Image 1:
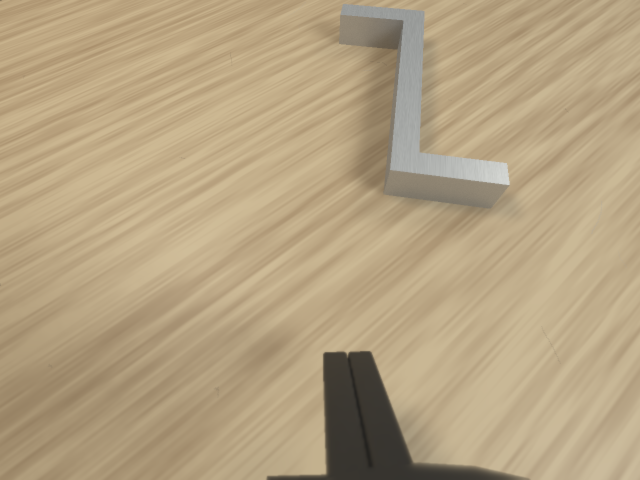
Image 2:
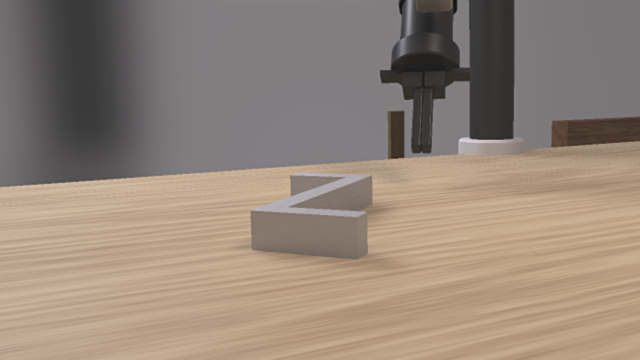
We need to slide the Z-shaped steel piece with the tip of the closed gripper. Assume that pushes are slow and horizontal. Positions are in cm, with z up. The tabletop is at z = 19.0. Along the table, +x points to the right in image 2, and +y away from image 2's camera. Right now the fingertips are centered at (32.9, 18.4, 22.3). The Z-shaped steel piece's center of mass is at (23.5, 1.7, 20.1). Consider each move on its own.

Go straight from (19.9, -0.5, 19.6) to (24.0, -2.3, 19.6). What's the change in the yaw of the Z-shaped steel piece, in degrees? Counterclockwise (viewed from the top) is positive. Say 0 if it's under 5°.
18

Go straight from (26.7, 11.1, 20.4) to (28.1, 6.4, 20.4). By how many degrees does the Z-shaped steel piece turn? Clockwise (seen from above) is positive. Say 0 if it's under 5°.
9

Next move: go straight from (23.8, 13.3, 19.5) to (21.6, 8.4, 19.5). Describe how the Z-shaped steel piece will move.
It slides, and turns counterclockwise by about 10° (seen from above).

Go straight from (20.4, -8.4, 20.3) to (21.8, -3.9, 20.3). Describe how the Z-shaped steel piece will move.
It slides along with almost no turn.

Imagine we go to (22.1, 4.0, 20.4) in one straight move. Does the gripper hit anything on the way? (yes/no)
yes

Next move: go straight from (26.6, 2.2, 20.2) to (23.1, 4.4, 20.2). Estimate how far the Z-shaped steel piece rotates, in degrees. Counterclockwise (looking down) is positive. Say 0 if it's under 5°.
15

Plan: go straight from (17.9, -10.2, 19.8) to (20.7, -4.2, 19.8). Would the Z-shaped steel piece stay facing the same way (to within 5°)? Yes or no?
Yes

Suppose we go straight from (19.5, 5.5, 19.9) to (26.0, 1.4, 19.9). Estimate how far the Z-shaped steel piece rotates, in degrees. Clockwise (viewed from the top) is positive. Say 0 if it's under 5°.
17

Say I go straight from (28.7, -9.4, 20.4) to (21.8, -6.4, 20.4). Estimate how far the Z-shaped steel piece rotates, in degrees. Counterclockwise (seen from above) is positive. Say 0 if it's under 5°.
-19

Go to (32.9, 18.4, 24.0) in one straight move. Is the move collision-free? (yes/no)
yes

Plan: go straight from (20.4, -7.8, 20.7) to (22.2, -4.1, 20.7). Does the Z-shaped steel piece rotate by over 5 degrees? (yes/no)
no

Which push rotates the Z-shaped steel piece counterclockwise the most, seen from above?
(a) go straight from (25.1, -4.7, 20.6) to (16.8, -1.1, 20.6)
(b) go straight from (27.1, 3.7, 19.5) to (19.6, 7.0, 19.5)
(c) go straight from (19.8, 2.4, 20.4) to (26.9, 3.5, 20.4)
(b)
